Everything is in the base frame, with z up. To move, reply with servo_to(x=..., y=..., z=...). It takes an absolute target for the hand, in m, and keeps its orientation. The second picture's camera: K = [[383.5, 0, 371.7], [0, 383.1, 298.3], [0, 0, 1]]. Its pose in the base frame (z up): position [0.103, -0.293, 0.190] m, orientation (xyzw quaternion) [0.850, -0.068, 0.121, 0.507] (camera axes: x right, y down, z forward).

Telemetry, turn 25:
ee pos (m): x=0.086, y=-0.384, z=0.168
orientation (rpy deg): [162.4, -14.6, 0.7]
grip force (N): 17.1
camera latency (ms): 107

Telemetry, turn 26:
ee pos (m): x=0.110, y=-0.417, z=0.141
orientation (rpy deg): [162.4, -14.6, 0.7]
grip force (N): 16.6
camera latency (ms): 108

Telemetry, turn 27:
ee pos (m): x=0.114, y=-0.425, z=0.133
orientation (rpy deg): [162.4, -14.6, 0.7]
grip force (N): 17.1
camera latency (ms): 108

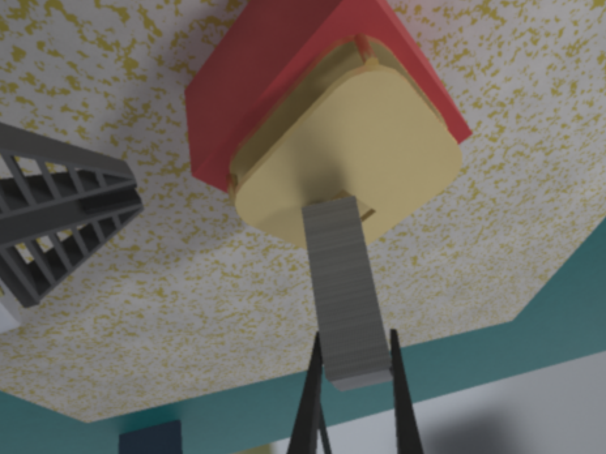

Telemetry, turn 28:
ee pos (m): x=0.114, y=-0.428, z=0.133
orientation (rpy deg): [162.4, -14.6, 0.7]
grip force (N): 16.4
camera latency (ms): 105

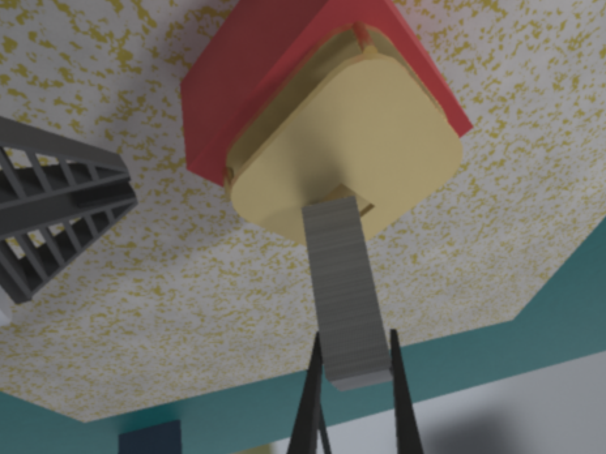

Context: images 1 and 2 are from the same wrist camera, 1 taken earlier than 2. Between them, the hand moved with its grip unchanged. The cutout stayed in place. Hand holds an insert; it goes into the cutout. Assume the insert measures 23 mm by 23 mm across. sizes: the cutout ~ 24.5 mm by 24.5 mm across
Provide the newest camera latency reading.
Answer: 105 ms
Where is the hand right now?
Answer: x=0.114, y=-0.428, z=0.133
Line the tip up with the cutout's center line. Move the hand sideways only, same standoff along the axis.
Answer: servo_to(x=0.118, y=-0.434, z=0.133)
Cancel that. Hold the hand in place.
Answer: servo_to(x=0.114, y=-0.428, z=0.133)
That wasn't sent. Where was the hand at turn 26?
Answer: x=0.110, y=-0.417, z=0.141
